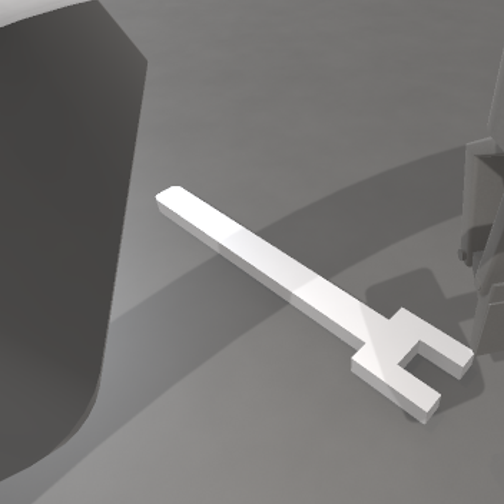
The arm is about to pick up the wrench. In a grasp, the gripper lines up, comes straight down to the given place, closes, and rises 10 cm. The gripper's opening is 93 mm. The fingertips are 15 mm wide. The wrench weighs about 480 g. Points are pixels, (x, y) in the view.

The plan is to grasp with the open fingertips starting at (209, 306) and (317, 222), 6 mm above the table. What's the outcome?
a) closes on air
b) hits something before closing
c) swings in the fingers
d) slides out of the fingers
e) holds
e
